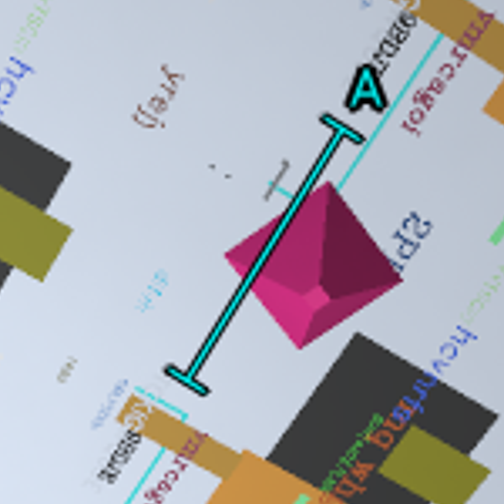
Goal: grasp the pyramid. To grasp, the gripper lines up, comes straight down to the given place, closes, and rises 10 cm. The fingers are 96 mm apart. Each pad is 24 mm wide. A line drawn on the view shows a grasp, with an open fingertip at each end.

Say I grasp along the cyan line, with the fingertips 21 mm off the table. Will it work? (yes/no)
no
